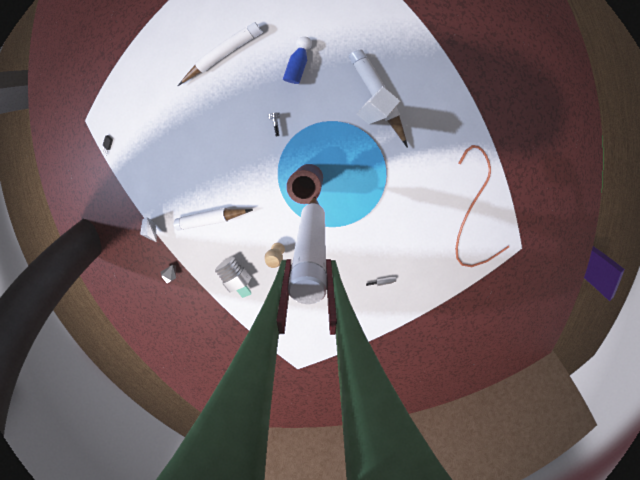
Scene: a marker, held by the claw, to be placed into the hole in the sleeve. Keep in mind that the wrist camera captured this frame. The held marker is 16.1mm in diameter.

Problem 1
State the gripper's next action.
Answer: Tilt the marker's tail end 2° left and 6° toward the top of the picture, pivoting on its leading end. Move the marker 9 mm left and 8 mm toward the top of the picture. Then push it straight in.
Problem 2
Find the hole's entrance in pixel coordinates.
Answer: (303, 187)
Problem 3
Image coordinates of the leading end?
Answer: (314, 197)
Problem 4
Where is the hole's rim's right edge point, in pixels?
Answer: (315, 187)
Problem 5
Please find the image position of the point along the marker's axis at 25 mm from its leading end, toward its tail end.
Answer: (313, 209)
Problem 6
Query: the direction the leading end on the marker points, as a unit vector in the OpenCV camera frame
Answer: [0.01, -0.52, 0.86]
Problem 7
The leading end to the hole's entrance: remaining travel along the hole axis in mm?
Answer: Can't tell exactly from nearly end-on: about 0 to 11 mm. A look from the side would settle it.
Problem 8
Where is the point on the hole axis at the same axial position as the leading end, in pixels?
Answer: (303, 188)
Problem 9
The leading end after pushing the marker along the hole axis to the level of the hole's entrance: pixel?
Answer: (314, 196)
